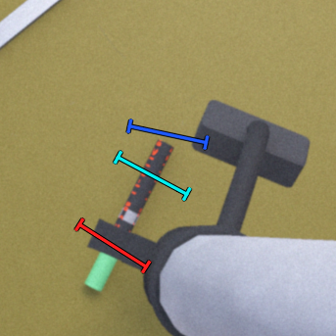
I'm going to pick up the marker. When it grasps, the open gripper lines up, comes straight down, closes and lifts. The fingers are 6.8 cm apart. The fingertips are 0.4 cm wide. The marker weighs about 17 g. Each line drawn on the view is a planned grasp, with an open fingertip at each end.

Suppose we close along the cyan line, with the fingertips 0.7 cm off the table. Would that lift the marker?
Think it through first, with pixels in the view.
Open fingertips: (117, 157) and (186, 194)
Way in: clear.
The fingers overlap it by 0.9 cm from their tips.
Width at the pads: 1.5 cm
Once gripped, the pads press on it head-on.
Weight: about 17 g
Center of mass: (129, 215), 4.0 cm horizontally from the middle of where it's gripped
The pads can hold that.
Answer: Yes
